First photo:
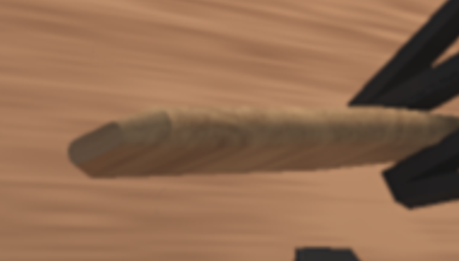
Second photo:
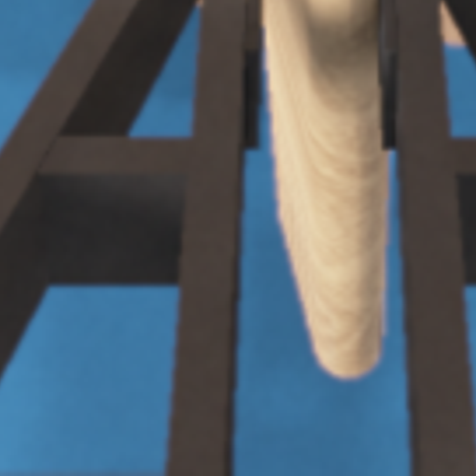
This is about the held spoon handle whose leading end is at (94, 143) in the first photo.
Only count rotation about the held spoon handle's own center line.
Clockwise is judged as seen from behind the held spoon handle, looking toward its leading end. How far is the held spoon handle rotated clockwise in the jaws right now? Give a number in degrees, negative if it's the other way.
-15

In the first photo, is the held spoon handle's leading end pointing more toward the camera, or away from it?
Toward

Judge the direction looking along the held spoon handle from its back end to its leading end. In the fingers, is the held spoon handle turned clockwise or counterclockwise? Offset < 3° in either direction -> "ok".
Counterclockwise
